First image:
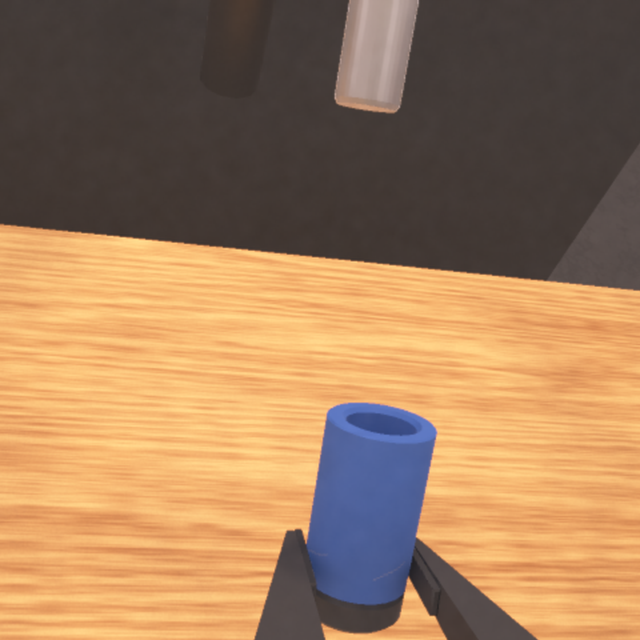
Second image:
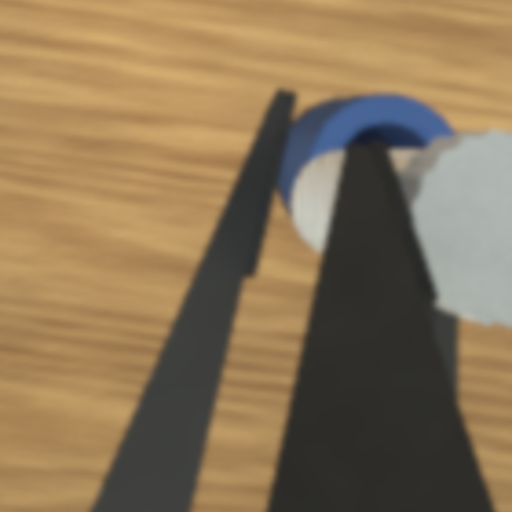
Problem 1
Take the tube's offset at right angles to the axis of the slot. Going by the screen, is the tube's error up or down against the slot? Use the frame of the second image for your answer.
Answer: The error is down on the screen.
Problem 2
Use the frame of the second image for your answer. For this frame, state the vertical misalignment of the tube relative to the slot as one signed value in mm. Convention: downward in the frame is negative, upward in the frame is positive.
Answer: -1.6 mm
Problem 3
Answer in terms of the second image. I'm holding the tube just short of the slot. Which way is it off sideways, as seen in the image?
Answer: Left.
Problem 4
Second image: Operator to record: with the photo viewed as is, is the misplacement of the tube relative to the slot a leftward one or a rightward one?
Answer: Leftward
